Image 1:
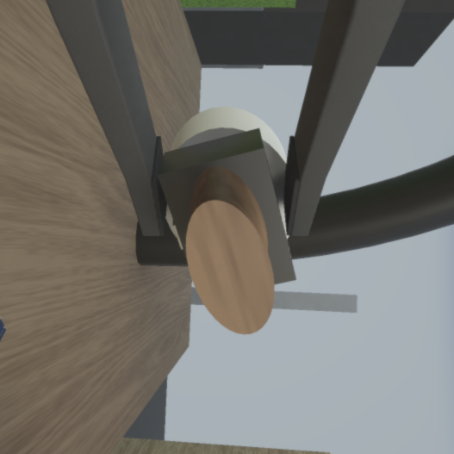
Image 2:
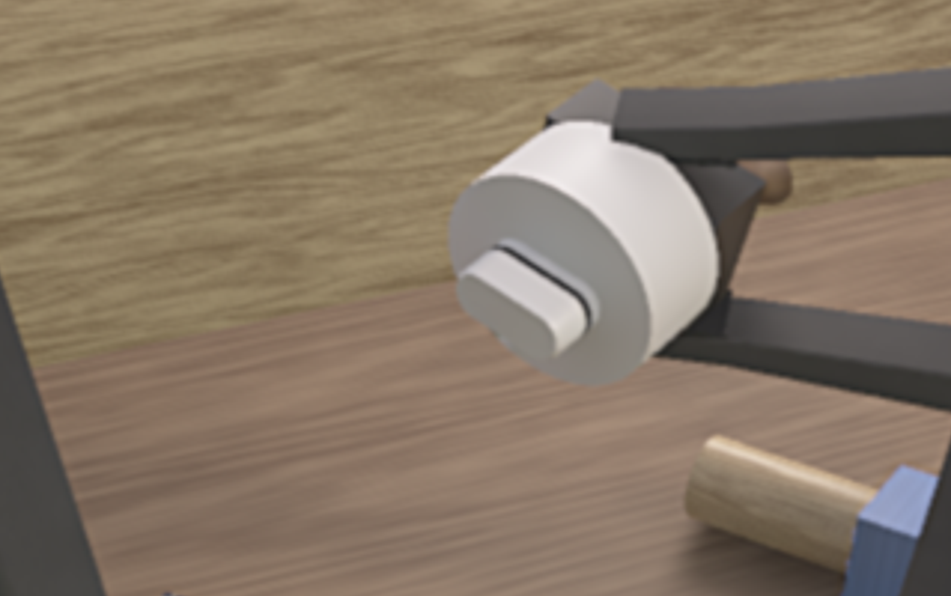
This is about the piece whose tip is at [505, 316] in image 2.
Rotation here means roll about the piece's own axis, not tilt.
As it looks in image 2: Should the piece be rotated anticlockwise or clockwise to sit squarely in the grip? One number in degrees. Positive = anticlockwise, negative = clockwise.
15
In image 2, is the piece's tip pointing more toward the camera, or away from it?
Toward
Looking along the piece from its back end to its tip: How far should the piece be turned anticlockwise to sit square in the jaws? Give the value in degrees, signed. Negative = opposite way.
-15
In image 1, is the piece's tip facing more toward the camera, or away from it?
Away
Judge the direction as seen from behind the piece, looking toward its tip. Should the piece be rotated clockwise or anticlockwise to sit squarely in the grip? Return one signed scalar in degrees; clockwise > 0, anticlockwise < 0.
15
